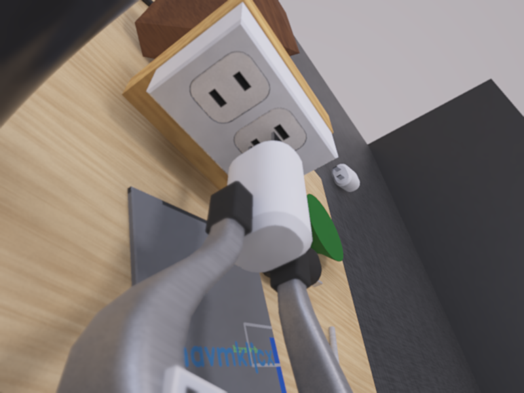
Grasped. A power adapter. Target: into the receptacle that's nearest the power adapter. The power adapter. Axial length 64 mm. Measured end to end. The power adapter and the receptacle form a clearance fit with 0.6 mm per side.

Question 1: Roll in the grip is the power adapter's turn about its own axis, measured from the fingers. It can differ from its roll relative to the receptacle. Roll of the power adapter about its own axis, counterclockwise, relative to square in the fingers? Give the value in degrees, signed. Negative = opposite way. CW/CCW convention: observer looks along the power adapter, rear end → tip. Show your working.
Across its tip, its midline runs from x=252, y=151 to x=277, y=135
Square in the fingers, that would run from x=252, y=151 to x=277, y=135
So it's rolled about 0°
Final answer: 0
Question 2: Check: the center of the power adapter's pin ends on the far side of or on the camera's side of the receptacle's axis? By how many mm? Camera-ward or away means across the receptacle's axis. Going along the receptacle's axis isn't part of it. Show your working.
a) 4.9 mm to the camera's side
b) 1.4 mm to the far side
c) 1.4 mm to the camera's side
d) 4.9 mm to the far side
Tip at x=264, y=143, receptacle at x=270, y=139
Gap along the axis ≈ 1.0 mm
Pushed straight in, it lands at x=264, y=142
Its miss has a component of 2.7 px away from the camera
Scale that way ≈ 1.87 px/mm
Offset = 2.7 / 1.87 = 1.4 mm
Final answer: b
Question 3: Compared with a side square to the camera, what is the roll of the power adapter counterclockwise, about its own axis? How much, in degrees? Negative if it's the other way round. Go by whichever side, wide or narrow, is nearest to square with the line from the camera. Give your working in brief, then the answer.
Across its tip, its midline runs from x=252, y=151 to x=277, y=135
Square to the camera, that would run from x=249, y=143 to x=280, y=143
So it's rolled about 35° counterclockwise
Final answer: 35
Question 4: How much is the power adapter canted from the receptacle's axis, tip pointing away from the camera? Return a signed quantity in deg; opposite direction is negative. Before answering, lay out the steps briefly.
If it were straight, the power adapter would be seen about 33° from end-on
It's seen about 33° from end-on
Its rear end leans 33 - 33 = 0°
Final answer: 0
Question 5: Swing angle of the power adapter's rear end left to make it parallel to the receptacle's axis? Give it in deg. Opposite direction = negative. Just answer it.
-1
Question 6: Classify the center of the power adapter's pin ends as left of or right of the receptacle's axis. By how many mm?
Left, 2.4 mm
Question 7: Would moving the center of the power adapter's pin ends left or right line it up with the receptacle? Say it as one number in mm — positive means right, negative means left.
2.4
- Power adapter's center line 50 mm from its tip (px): x=265, y=220
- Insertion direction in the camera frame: [-0.02, -0.66, 0.75]
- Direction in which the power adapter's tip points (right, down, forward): [0.00, -0.65, 0.76]
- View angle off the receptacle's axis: 33°
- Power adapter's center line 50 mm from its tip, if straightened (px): x=268, y=221
